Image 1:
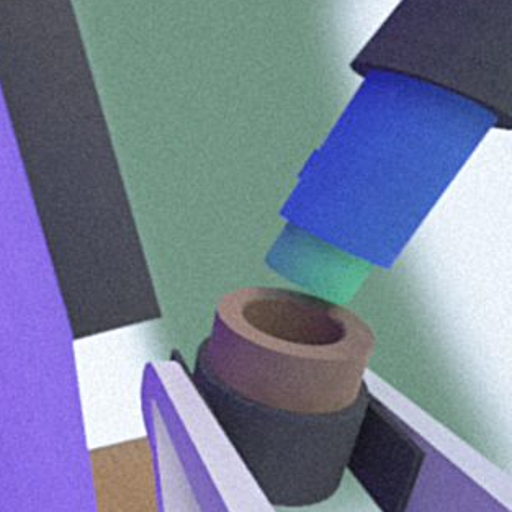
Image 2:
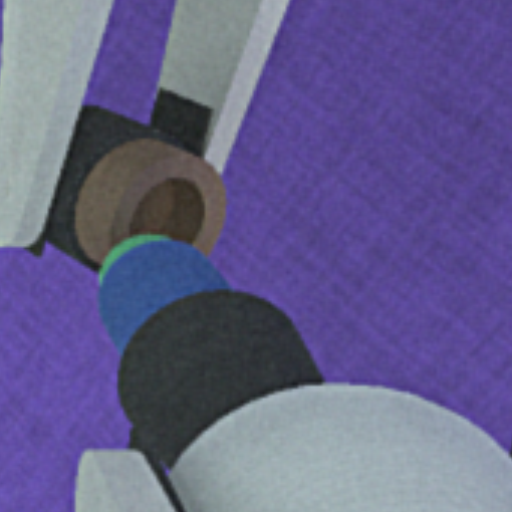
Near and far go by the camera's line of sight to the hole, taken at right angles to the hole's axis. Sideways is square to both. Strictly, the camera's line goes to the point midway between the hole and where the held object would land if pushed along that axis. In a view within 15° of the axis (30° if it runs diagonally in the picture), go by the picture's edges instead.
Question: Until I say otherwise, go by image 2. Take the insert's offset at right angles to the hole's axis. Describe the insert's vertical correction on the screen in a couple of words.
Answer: Move it up

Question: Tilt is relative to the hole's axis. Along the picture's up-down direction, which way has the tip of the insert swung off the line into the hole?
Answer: Upward

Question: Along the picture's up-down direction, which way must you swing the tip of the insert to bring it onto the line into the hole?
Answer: Downward

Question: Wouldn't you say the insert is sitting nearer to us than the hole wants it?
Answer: Yes

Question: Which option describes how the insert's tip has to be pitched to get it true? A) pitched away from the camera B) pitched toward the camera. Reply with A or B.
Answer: B

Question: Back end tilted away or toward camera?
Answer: toward
